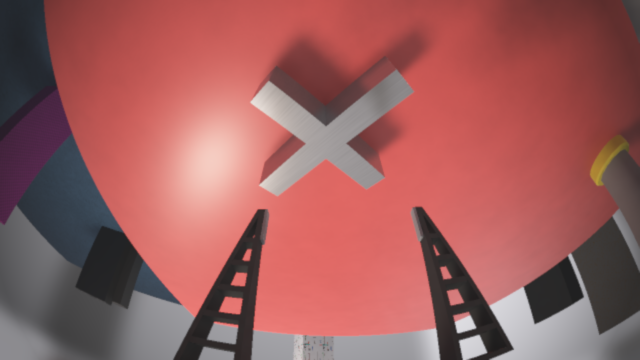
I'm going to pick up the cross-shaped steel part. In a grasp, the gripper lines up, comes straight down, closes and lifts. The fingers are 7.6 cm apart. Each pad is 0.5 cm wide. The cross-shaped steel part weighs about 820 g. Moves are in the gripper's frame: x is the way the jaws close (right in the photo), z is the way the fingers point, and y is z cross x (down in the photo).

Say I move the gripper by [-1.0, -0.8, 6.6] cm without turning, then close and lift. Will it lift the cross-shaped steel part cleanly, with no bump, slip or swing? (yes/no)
yes

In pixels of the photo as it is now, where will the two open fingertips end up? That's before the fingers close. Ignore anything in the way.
[267, 129] and [375, 128]

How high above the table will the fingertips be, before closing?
0.9 cm
